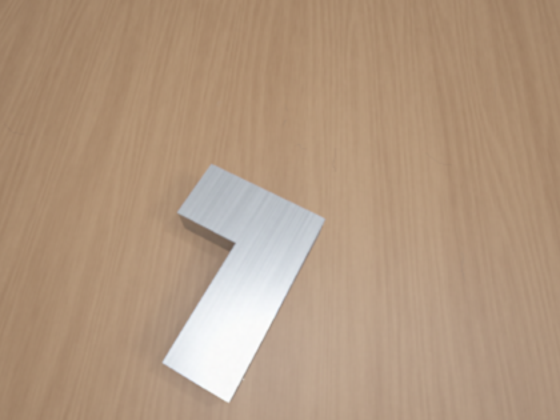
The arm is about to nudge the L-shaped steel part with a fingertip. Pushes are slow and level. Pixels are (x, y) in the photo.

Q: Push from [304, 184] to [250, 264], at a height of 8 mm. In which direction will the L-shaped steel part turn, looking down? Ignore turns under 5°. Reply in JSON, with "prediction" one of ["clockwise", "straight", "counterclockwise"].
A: {"prediction": "straight"}
